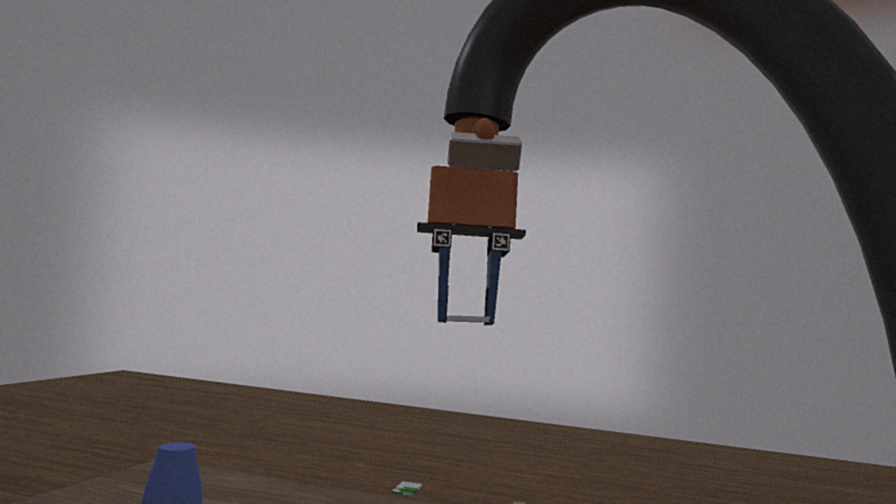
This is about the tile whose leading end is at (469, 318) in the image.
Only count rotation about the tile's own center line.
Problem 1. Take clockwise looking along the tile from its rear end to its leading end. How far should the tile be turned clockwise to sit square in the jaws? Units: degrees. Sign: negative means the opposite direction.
-2
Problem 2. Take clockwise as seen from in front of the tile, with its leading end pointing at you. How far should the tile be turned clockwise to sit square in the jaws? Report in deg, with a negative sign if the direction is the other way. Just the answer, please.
2
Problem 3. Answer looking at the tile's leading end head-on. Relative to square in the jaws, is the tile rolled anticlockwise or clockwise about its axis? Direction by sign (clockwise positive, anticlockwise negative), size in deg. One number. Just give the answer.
-2
